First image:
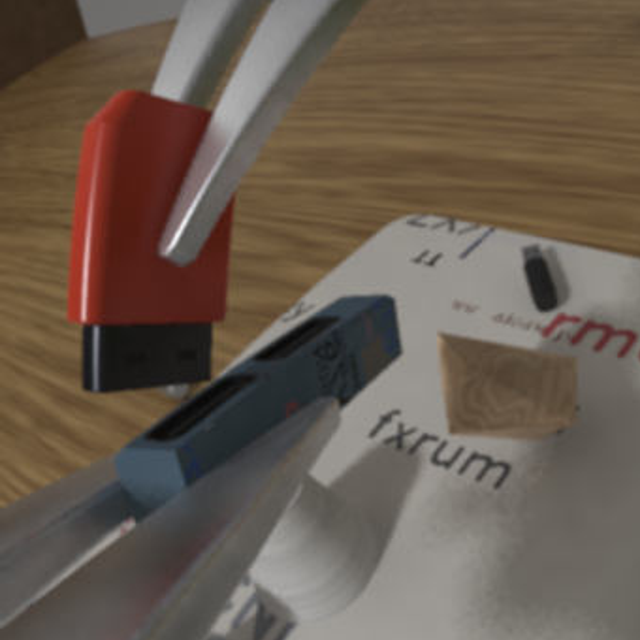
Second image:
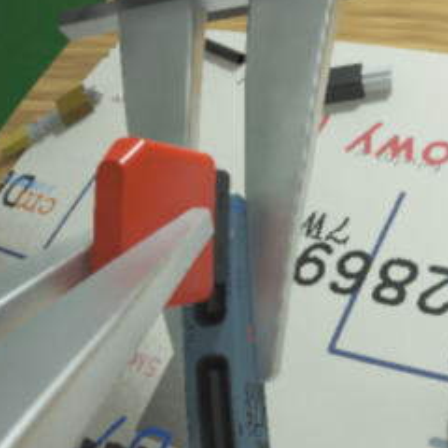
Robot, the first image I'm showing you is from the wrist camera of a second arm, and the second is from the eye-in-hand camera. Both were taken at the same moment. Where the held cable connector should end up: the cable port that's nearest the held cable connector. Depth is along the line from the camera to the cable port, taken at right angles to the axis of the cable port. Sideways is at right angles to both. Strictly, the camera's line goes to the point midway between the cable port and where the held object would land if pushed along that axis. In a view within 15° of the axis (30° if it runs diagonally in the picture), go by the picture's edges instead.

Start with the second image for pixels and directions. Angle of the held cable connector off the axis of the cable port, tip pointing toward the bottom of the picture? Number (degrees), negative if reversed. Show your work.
Tip at [216, 227]
30 mm back along its center line: [152, 226]
If it were straight, that would be at [161, 180]
The difference has a component of 41.4 px toward the bottom of the picture
At about 4.95 px/mm, that's 41.4 / 4.95 = 8.4 mm
Its tail end leans asin(8.4 / 30) = 16° that way, so its tip points toward the top of the picture
=> -16
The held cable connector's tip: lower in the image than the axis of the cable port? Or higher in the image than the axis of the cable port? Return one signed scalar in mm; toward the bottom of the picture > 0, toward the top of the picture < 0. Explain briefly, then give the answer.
Tip at [216, 227], cable port at [209, 267]
Gap along the axis ≈ 6.8 mm
Pushed straight in, it lands at [226, 235]
Its miss has a component of 36.3 px toward the top of the picture
Scale that way ≈ 4.08 px/mm
Offset = 36.3 / 4.08 = 8.9 mm
=> -8.9
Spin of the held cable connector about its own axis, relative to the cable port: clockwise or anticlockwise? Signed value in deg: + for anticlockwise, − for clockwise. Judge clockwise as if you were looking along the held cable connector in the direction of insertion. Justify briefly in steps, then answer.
Across its tip, its midline runs from [215, 284] to [218, 169]
Matched to the cable port, that would run from [223, 284] to [210, 170]
So it's rolled about 10° clockwise
=> -10
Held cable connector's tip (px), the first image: [149, 385]
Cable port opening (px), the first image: [203, 404]
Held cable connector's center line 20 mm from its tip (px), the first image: [153, 263]
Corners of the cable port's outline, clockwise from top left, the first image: [142, 438], [229, 375], [259, 375], [174, 440]
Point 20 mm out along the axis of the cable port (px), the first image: [178, 293]
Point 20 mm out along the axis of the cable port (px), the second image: [173, 243]
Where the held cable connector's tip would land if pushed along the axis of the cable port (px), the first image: [159, 422]
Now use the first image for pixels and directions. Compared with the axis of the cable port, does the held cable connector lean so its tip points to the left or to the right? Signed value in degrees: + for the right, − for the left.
-15
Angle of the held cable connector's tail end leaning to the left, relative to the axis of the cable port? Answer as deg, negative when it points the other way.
-15
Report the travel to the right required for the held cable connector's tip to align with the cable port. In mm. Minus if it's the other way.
8.7
